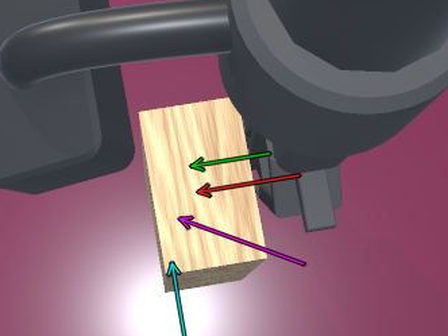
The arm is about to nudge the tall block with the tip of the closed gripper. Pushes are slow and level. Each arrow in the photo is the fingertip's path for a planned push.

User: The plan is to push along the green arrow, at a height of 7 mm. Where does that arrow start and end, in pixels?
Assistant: From (269, 153) to (191, 166)

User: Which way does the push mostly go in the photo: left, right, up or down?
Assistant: left

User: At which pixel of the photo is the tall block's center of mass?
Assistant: (196, 206)

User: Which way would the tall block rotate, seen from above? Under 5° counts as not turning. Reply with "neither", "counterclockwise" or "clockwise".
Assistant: counterclockwise
